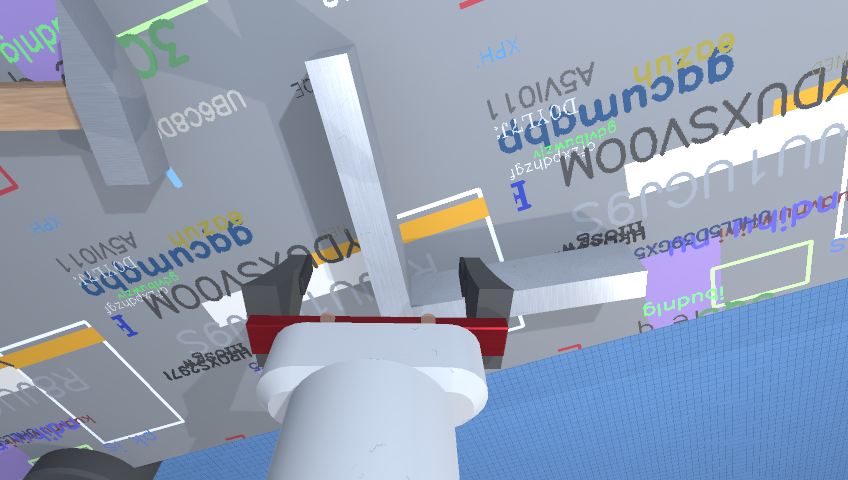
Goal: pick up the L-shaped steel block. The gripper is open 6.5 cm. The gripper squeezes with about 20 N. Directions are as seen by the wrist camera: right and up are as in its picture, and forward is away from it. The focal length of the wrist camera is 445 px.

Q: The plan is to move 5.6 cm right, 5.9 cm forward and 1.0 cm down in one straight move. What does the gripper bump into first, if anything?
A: The L-shaped steel block

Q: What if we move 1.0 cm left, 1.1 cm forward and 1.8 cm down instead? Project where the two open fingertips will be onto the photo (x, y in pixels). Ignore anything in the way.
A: (297, 298) and (436, 300)
